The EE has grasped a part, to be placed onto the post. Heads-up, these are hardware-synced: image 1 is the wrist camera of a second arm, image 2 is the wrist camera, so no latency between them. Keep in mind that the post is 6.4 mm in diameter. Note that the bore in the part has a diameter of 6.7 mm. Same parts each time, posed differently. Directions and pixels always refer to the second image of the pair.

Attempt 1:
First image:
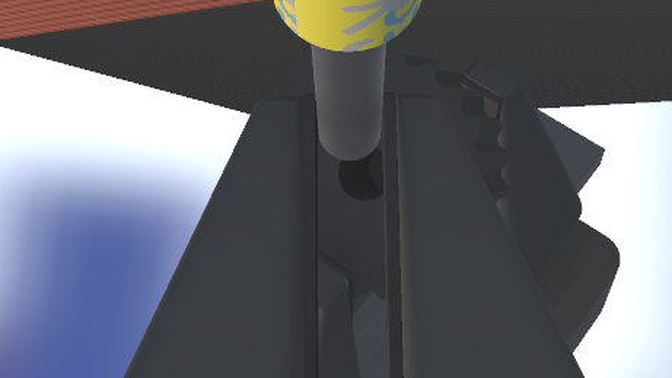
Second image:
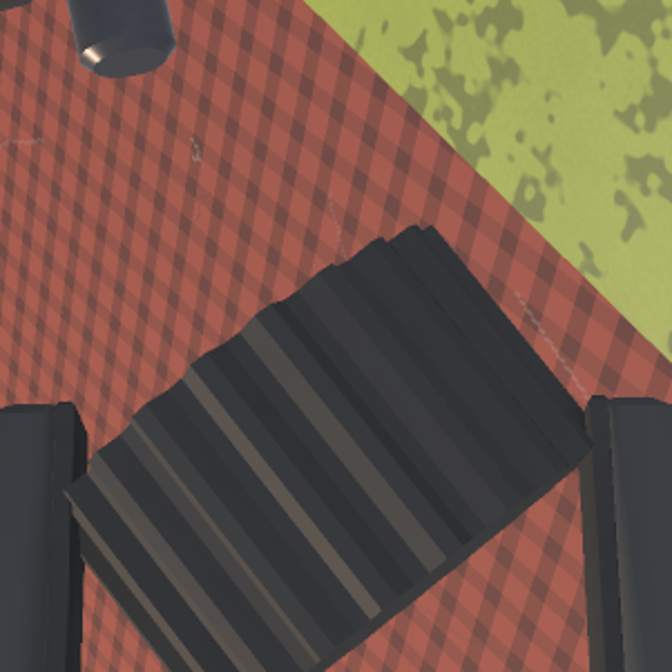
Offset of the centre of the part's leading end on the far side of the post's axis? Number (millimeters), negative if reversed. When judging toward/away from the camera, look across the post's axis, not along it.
+0.2

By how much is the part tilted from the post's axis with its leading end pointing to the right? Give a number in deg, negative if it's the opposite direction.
-25

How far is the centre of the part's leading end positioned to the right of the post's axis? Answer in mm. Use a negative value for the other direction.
+3.1

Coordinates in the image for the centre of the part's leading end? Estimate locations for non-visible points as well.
[248, 378]

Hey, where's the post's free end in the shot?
[130, 63]

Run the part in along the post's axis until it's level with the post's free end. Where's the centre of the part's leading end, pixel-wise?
[177, 55]

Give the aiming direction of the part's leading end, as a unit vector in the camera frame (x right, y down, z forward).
[-0.62, -0.78, 0.11]

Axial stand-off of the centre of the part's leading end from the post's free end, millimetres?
22.2 mm

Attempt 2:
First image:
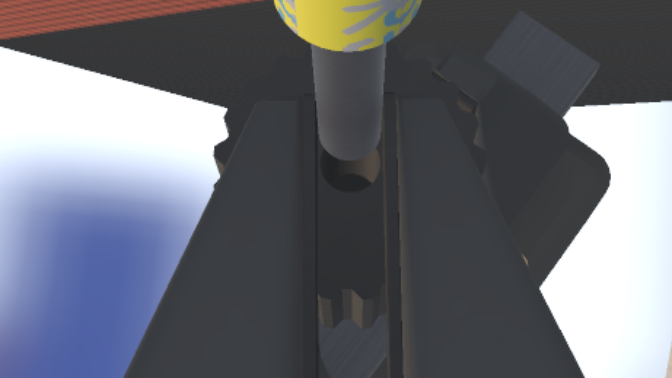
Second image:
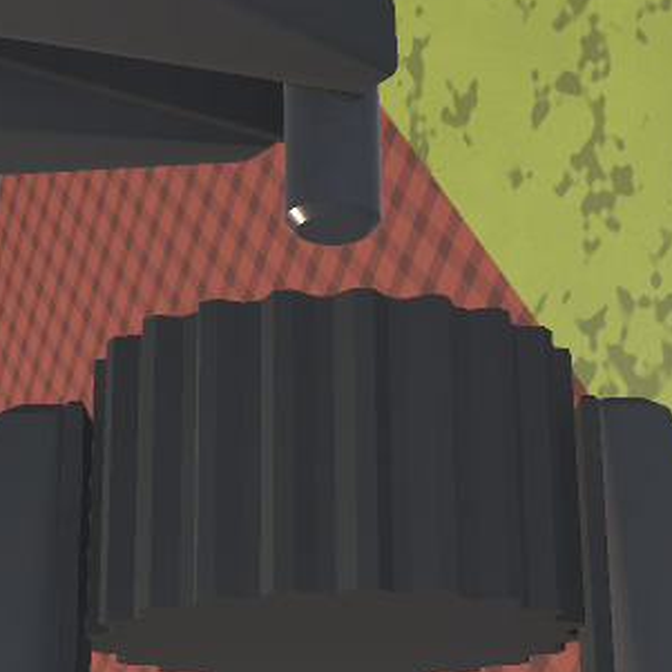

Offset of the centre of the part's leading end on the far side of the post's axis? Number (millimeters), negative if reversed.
0.0

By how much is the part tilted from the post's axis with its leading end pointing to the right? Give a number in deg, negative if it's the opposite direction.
0

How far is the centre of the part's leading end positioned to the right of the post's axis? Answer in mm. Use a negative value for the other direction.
0.0

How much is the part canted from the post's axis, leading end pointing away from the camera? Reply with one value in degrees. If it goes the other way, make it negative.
0

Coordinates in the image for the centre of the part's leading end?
[334, 374]

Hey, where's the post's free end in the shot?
[333, 230]

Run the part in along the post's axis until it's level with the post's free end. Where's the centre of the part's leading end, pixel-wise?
[333, 230]

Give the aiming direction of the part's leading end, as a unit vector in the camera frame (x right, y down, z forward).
[-0.03, -0.95, 0.31]

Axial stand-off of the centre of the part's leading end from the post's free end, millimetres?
10.1 mm

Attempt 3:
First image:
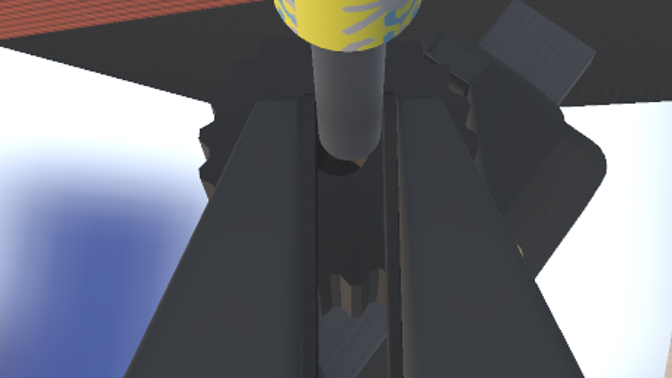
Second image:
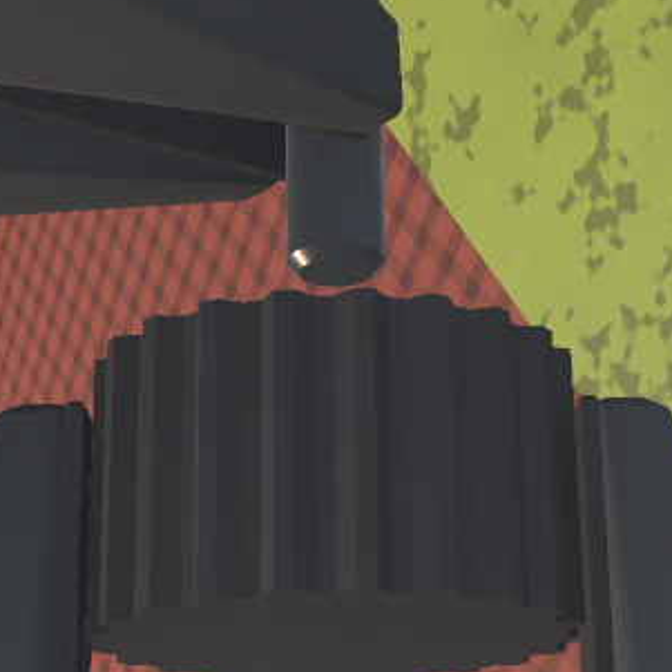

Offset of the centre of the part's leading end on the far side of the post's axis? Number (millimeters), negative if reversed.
+1.4

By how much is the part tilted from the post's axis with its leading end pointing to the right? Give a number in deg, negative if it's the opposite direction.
0

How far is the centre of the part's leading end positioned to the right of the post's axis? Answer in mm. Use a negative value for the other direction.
-0.2

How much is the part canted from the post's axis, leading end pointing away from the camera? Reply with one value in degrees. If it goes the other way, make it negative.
0

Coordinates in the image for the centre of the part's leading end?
[334, 374]

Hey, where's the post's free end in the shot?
[336, 273]

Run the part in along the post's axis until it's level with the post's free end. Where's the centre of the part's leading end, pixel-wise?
[333, 281]

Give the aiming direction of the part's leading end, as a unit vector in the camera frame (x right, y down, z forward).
[-0.03, -0.95, 0.31]

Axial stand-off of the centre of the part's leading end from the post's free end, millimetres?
6.5 mm
